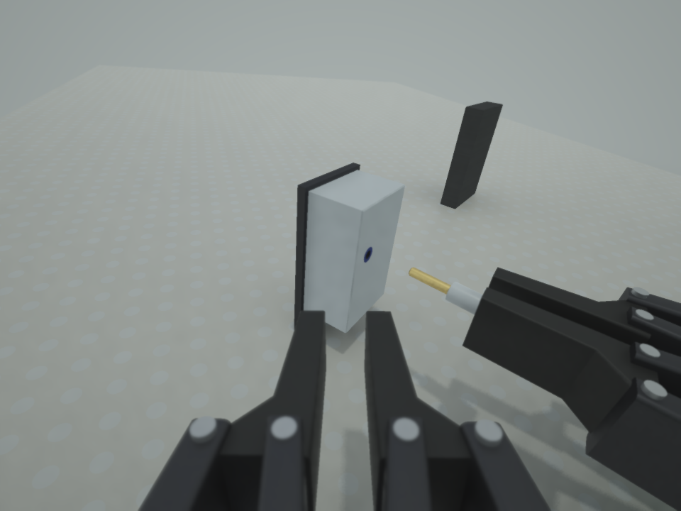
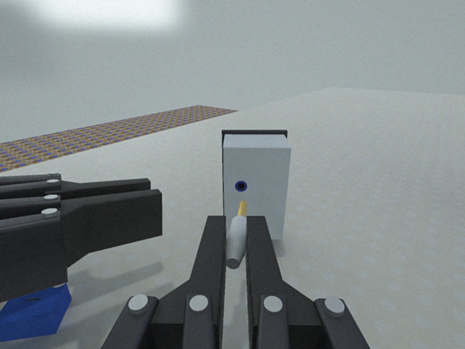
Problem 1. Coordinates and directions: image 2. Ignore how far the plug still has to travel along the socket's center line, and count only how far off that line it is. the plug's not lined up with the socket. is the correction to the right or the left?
to the left
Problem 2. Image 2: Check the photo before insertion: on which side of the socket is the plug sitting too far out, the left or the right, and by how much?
The right, 1.1 mm
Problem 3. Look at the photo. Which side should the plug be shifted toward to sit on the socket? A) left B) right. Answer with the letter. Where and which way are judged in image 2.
A
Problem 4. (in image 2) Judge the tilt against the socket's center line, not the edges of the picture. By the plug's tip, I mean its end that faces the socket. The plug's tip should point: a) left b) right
a
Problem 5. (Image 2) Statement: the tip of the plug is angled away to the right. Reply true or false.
true
